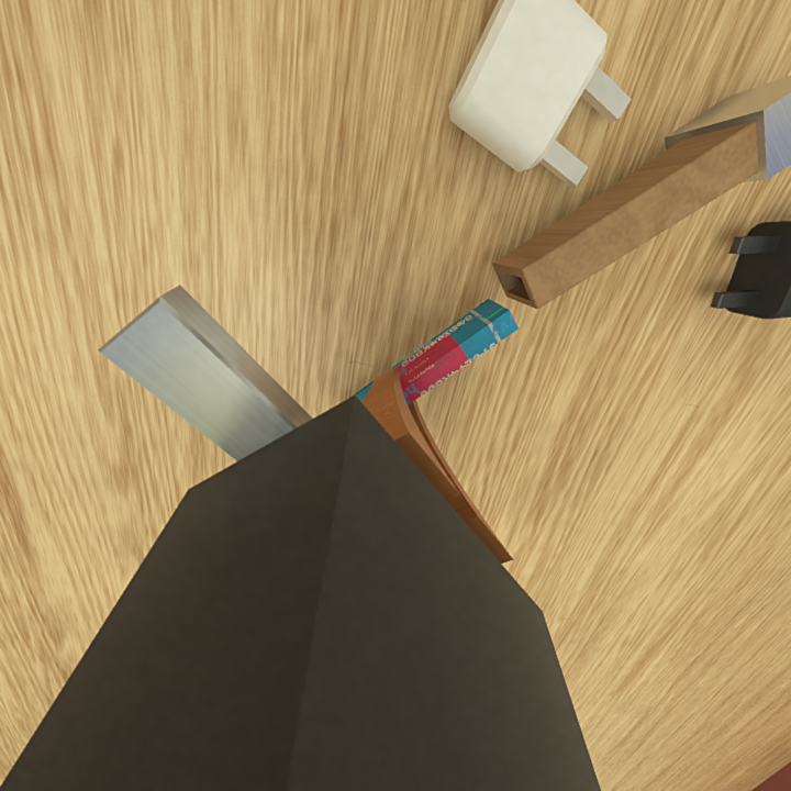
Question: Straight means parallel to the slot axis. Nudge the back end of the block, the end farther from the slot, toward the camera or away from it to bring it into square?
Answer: Toward the camera
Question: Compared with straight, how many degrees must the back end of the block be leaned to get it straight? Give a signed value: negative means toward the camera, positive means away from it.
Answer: -2°
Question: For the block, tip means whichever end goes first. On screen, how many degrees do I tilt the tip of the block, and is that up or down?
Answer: 3°, down
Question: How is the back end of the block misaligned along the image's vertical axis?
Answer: Tilted down
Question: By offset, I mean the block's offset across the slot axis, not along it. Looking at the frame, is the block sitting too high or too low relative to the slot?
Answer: Too low
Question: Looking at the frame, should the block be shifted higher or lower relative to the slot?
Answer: Higher
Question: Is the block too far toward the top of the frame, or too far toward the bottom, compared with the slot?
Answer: Too far toward the bottom
